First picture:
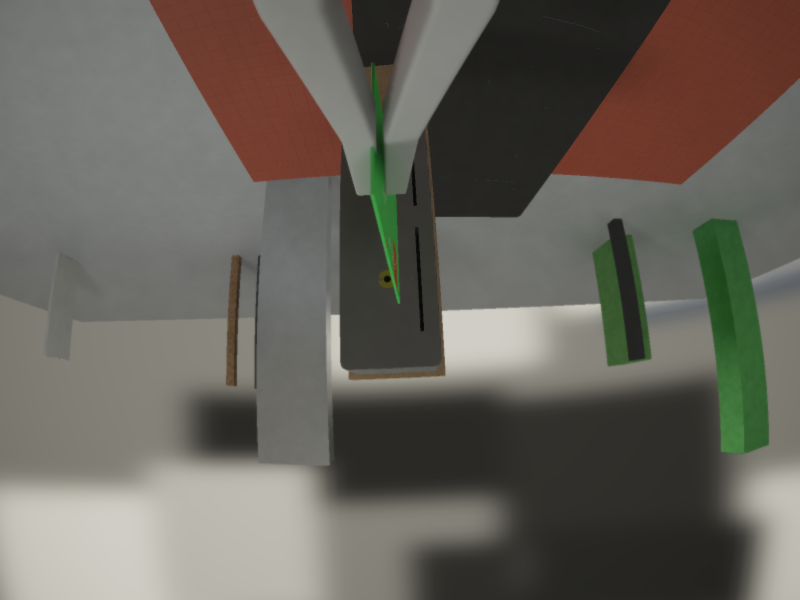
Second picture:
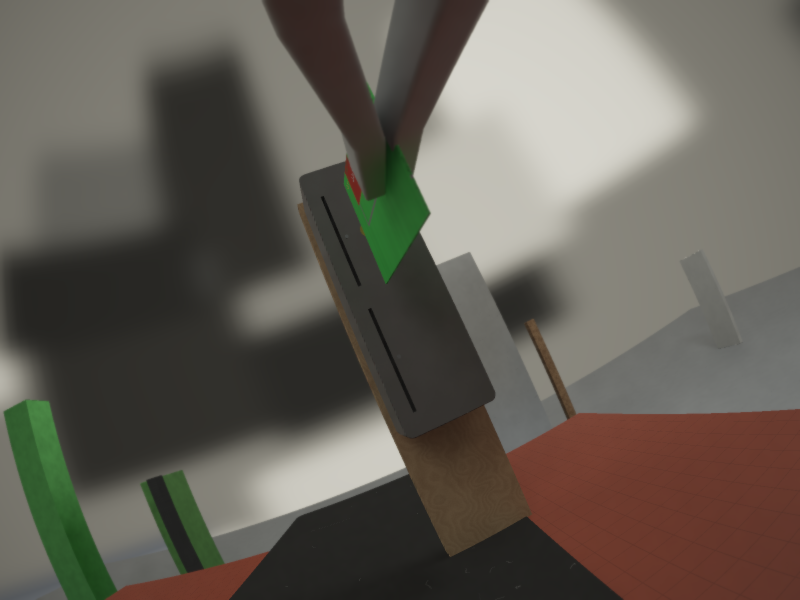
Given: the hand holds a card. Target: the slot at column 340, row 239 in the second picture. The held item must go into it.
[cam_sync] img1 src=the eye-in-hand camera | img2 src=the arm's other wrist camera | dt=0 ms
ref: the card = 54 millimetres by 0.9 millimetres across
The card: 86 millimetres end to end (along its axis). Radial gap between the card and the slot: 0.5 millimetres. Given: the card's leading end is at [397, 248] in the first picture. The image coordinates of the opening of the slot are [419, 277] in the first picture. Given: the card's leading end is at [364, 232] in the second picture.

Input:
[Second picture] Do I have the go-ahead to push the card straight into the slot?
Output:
Not yet. Swing the card's back end 2 degrees to the left and 5 degrees away from the viewer, pivoting on its leading end. Move the card 12.1 mm to the left and 4.4 mm away from the viewer. Then slide it straight in.
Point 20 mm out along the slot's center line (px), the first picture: [418, 264]
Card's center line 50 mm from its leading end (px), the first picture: [385, 187]
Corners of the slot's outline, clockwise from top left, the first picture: [414, 227], [418, 227], [424, 330], [420, 330]
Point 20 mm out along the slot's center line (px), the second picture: [339, 221]
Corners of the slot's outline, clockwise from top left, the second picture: [320, 197], [324, 196], [361, 284], [357, 285]
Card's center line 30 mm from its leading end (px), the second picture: [370, 207]
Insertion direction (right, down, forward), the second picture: [-0.12, 0.27, 0.96]
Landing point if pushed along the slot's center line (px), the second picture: [363, 247]
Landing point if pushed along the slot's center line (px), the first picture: [400, 261]
